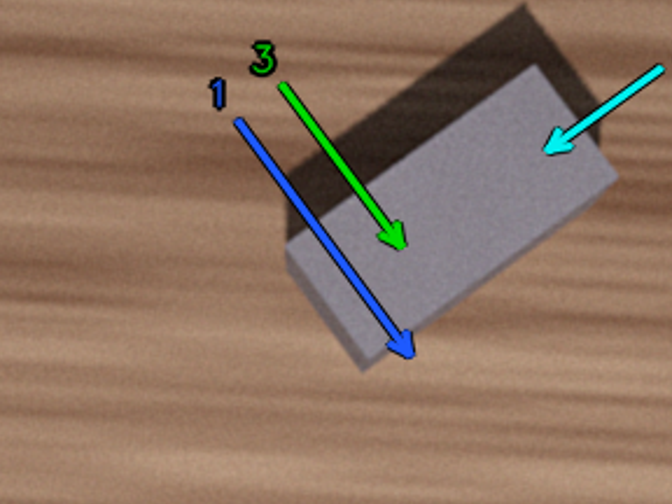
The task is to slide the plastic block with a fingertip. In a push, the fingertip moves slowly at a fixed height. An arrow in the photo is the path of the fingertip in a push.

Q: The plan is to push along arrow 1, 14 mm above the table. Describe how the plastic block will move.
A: It slides, and turns counterclockwise by about 65° (seen from above).
